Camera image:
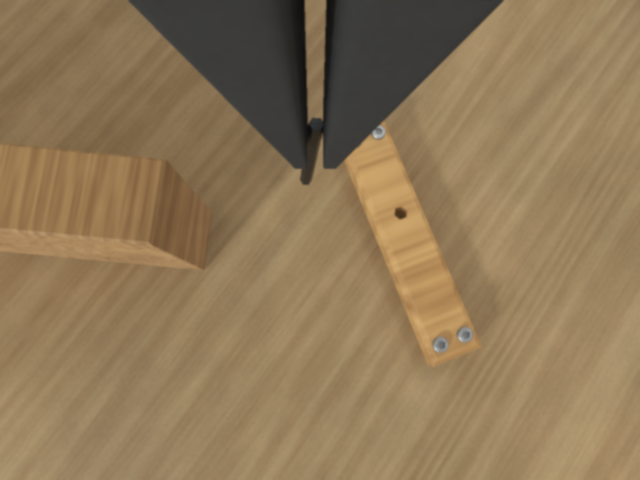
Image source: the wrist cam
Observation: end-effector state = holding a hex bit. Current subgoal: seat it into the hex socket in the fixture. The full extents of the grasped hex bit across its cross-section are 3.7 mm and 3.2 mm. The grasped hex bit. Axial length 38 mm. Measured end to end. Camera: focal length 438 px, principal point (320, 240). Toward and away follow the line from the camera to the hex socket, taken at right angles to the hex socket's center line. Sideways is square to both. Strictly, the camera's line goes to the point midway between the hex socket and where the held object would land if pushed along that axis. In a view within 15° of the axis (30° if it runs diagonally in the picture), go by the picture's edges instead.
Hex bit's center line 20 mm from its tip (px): (310, 155)
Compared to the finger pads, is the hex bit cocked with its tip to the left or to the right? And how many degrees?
4.8 degrees left
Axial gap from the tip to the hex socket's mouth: 2 mm
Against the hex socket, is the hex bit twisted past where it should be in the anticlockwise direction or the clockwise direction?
clockwise
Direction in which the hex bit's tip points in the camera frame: [-0.09, 0.19, 0.98]
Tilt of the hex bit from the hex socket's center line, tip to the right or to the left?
Left
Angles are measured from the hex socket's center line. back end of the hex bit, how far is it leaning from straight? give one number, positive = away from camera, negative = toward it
+2.4°
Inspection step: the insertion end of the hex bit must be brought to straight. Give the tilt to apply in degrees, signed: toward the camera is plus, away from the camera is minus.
-2.4°
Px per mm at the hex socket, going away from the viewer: 3.1
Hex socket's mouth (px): (400, 212)
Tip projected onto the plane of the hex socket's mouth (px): (305, 181)
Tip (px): (305, 180)
